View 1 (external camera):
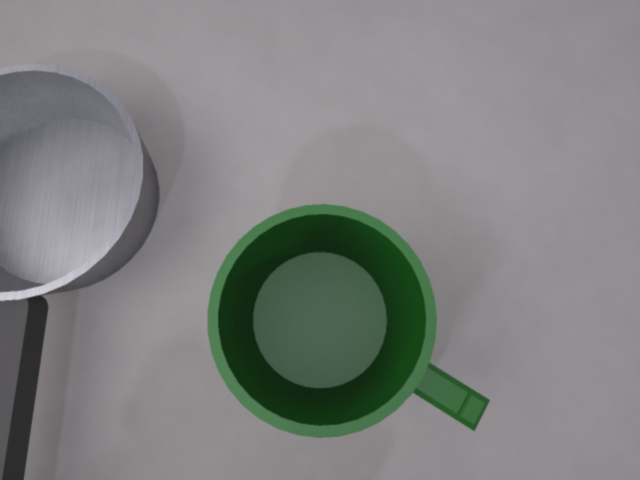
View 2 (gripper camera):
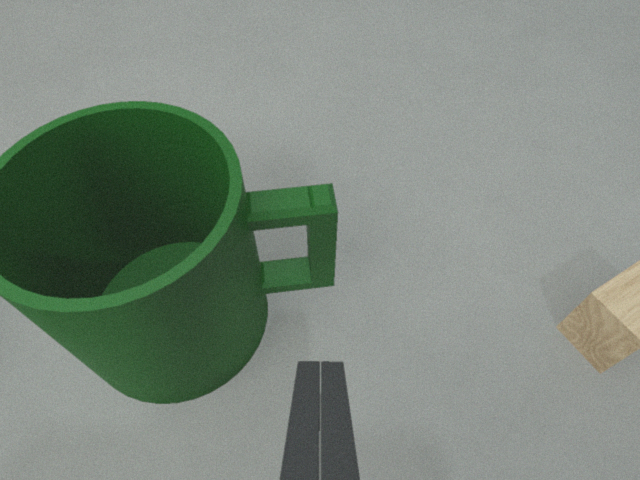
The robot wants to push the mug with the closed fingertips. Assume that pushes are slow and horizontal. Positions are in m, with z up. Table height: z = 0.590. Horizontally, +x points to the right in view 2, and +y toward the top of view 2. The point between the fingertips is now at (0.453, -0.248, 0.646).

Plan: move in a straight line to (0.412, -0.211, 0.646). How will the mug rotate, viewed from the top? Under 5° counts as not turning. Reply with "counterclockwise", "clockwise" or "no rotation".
no rotation
